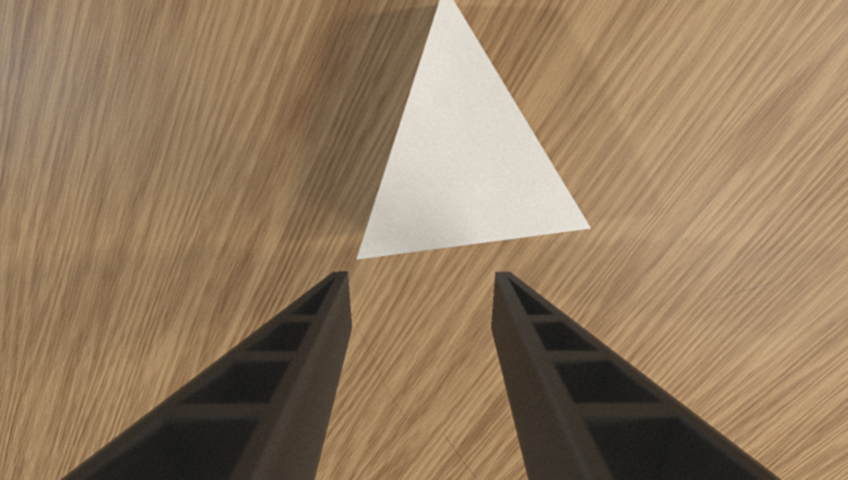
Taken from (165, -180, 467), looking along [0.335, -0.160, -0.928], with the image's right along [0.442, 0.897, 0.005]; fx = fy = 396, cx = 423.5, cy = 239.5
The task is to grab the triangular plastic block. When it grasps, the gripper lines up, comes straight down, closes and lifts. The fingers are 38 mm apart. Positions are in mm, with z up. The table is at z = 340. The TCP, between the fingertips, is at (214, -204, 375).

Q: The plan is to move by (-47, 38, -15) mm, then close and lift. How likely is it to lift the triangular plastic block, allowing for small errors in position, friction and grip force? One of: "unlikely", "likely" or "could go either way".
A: could go either way

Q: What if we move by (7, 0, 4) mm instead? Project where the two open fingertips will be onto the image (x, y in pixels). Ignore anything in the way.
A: (360, 328) and (505, 328)
